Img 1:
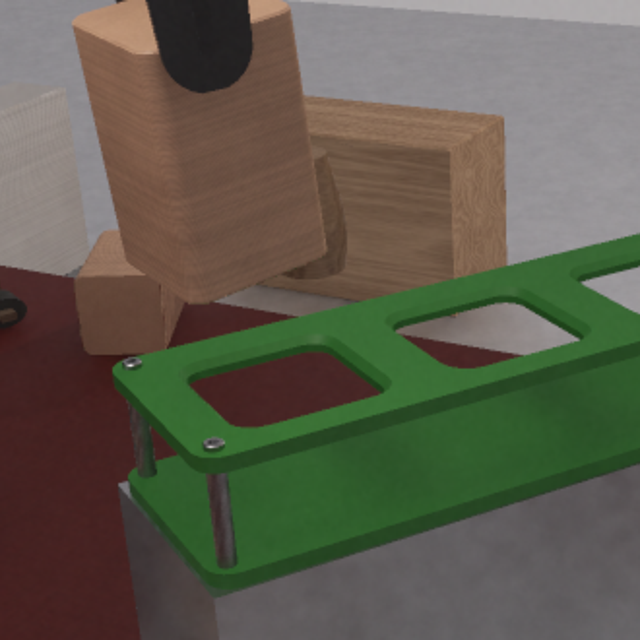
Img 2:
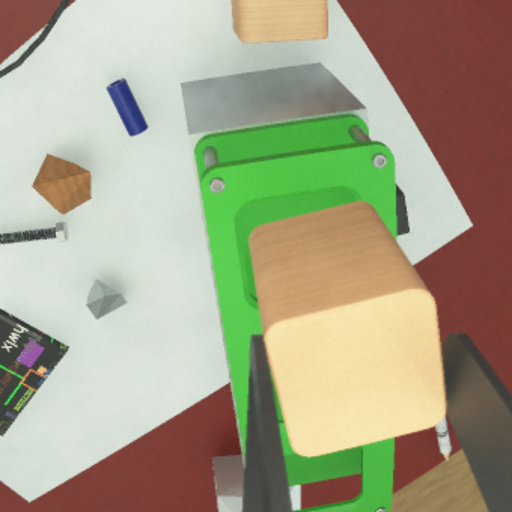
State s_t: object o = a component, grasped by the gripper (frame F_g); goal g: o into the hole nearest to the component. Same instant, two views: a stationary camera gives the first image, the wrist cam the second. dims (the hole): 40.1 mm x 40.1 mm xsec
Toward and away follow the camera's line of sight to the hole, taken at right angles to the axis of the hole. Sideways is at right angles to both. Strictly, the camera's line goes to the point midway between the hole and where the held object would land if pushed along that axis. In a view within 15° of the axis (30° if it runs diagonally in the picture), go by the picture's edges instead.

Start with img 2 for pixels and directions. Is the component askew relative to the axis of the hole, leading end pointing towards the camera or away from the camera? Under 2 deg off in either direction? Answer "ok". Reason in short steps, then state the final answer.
If it were straight, the component would be seen about 32° from end-on
It's seen about 26° from end-on
Its rear end leans 32 - 26 = 6° towards the camera, so its leading end points away from the camera
Answer: away
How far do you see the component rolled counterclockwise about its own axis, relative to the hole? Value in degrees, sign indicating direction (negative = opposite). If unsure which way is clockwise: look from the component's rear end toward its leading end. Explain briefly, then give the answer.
Across its leading end, its midline runs from [261, 285] to [381, 256]
Matched to the hole, that would run from [260, 279] to [382, 262]
So it's rolled about 6° counterclockwise
Answer: 6
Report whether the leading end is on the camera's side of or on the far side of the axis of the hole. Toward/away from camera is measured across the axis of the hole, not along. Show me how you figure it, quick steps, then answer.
Img 2: leading end at [322, 270], hole at [302, 250]
Img 1: leading end at [226, 256], hole at [283, 378]
Let g be the gap along the axis, d the offset away from img 2's camera, and s the offset to the right in img 2
s ≈ 3.2 mm
In img 2 it looks 7.5 mm out along the axis: 0.5 g + 0.86 d - 0.01 s = 7.5
In img 1 it looks 29.6 mm out along the axis: 0.91 g + 0.26 d + 0.33 s = 29.6
Solving: g = 34.6 mm, d = -11.4 mm
Answer: camera's side
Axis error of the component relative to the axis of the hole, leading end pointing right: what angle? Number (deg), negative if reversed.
1
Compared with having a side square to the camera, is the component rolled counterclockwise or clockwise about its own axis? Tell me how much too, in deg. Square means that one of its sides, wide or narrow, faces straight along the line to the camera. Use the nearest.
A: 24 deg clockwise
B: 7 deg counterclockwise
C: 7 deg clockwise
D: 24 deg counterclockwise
C
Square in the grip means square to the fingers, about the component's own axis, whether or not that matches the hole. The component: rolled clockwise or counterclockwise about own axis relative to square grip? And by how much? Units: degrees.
counterclockwise, 15 deg
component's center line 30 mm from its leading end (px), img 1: [203, 135]
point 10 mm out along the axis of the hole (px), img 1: [280, 341]
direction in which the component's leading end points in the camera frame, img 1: [0.10, 0.83, 0.55]
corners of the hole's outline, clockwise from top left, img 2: [237, 207], [356, 188], [361, 290], [251, 309]
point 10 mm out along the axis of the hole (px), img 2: [308, 264]
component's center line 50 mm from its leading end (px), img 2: [354, 360]
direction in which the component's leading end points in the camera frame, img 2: [0.00, -0.44, 0.90]
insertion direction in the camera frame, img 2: [-0.07, -0.52, 0.85]
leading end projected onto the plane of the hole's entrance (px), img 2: [300, 220]
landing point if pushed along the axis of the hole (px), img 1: [240, 389]
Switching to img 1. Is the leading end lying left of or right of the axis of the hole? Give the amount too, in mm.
left, 10.9 mm
